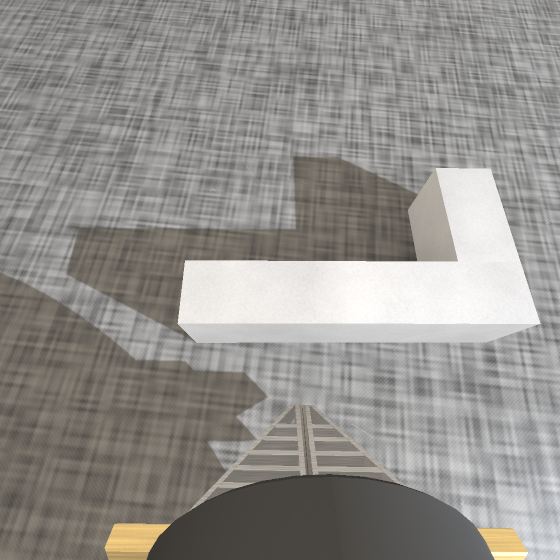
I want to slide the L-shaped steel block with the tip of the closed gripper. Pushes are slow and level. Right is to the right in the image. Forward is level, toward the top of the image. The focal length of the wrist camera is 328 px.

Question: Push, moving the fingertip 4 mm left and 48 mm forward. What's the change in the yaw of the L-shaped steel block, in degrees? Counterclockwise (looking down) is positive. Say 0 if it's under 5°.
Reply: -14

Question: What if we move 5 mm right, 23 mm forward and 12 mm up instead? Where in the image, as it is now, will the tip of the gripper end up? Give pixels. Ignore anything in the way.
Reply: [315, 347]

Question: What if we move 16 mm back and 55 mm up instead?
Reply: [325, 487]

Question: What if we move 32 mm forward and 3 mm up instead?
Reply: [300, 329]
